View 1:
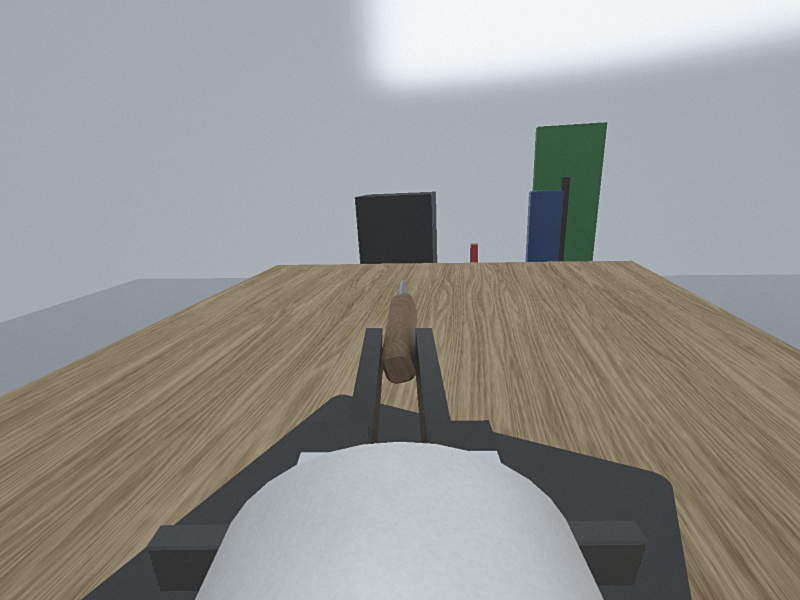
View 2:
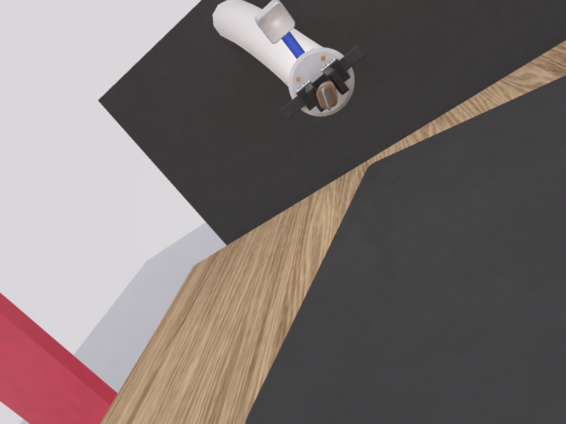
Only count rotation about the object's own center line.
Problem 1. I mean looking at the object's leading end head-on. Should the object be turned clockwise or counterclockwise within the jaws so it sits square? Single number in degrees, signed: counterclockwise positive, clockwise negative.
19
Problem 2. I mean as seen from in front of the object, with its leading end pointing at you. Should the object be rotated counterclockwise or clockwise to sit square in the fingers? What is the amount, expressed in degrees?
Counterclockwise, 19°
